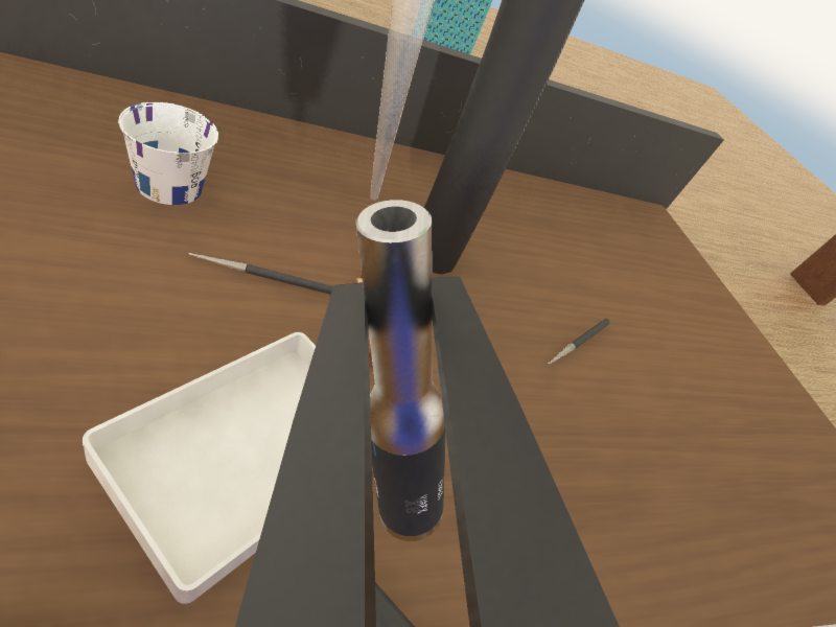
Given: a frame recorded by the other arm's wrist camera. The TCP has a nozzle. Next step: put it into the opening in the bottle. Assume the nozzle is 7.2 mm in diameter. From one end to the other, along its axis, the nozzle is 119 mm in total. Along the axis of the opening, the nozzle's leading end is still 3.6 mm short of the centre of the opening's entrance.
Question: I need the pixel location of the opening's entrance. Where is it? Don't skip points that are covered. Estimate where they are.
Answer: (393, 218)
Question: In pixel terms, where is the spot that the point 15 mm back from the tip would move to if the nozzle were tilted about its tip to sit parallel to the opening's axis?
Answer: (366, 113)
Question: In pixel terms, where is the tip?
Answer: (373, 197)
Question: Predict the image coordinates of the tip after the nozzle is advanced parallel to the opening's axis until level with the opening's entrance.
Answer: (375, 215)
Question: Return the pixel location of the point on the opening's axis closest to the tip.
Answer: (392, 201)
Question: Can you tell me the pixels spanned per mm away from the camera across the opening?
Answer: 3.0
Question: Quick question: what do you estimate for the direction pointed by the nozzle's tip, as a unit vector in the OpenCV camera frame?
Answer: [-0.23, 0.68, 0.69]
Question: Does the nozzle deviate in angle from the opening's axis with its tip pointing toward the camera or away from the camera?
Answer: Away
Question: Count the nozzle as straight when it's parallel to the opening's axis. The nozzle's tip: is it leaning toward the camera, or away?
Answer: away
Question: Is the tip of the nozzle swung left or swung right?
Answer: It's swung left.
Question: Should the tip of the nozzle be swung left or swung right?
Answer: It should be swung right.
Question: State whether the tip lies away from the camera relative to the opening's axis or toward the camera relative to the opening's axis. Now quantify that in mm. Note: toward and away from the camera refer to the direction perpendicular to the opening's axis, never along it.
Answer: Away, 1.6 mm
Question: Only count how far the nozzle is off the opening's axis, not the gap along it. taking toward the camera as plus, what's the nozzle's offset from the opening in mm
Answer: -1.6 mm
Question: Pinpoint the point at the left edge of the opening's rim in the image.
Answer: (370, 220)
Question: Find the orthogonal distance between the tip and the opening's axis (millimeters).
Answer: 3.6 mm
